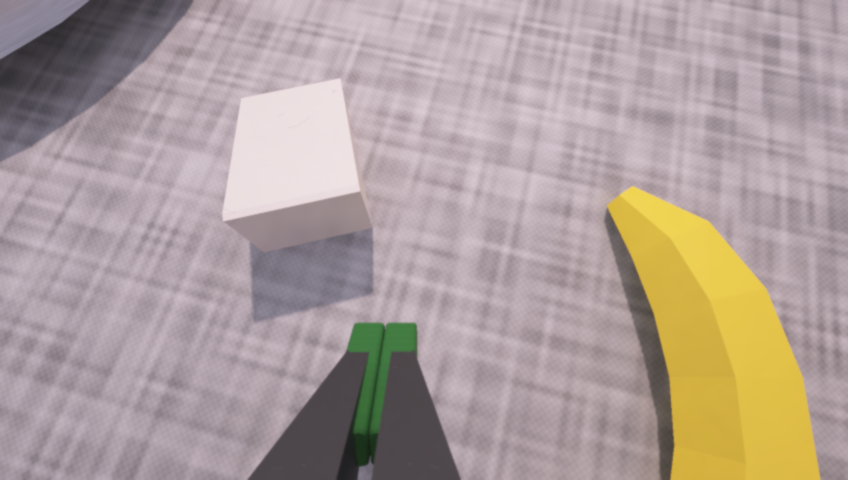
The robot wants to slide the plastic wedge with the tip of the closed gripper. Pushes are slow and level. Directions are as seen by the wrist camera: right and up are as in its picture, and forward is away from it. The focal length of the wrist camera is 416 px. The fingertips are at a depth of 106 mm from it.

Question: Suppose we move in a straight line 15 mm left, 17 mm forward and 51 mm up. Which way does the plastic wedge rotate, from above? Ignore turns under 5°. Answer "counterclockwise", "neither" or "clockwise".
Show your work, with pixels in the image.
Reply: The push goes from (385, 336) to (340, 149).
In the image, it goes mostly up.
The center of mass is at (300, 168). Projected to the push's height, it's at (297, 163).
The push's line passes right of the center of mass.
Pushing up, right of the center of mass, turns it counterclockwise.
Answer: counterclockwise

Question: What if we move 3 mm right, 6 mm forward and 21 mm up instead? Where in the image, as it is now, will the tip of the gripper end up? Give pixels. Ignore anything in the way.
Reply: (397, 254)

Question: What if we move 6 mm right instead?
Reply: (408, 336)

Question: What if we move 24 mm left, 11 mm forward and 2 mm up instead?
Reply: (305, 320)
